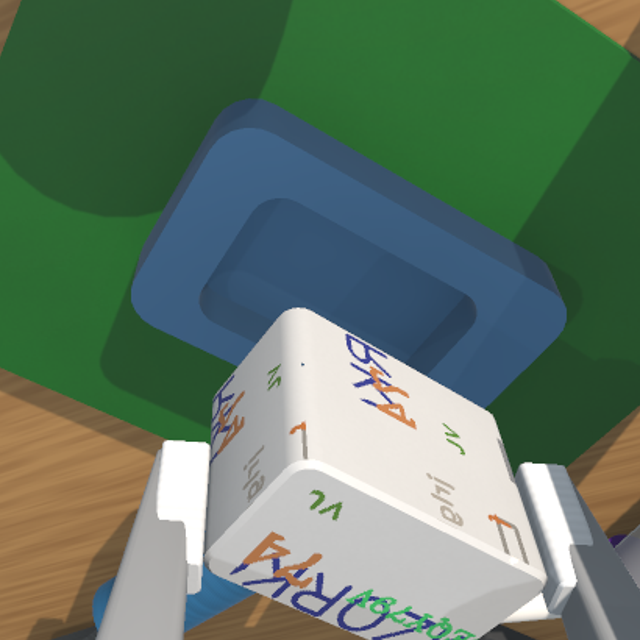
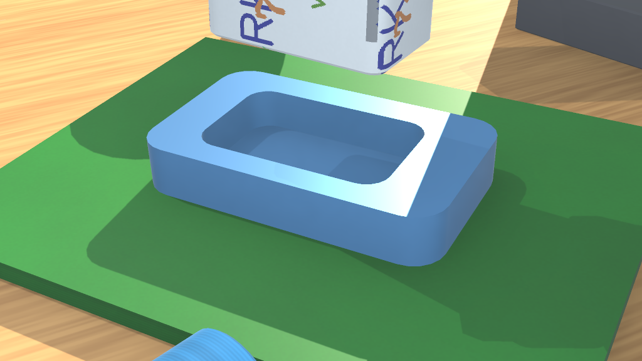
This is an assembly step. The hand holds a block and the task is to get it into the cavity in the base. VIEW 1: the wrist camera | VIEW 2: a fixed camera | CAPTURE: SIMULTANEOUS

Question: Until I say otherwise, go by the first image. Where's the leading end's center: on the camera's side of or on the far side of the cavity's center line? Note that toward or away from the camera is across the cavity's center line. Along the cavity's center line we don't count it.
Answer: far side
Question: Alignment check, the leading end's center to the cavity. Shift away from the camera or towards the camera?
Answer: towards
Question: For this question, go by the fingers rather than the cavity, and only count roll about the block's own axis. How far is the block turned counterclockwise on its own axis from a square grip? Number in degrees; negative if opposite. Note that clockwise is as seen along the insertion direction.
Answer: -29.0
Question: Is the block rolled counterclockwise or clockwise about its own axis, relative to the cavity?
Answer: clockwise
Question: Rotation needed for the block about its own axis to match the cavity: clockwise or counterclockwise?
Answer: counterclockwise
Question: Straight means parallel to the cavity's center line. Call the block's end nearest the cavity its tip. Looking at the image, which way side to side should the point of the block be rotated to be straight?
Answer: Right
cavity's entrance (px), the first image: (337, 308)
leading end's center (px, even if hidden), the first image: (354, 410)
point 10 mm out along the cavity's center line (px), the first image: (339, 339)
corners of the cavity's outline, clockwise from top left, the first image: (268, 186), (490, 307), (394, 410), (188, 310)
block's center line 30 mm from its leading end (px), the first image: (372, 540)
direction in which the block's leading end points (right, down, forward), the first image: [0.01, -0.62, 0.78]
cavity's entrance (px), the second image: (312, 133)
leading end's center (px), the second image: (319, 36)
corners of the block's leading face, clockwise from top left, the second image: (208, 34), (270, 2), (430, 39), (378, 77)
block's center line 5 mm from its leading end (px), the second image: (319, 15)
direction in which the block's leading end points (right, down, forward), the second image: [-0.01, 0.86, 0.52]
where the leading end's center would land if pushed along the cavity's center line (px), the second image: (321, 139)
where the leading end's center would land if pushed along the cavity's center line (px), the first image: (347, 321)
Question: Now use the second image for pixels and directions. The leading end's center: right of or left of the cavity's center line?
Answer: right
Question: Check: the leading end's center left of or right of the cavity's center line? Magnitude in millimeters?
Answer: right, 2.1 mm
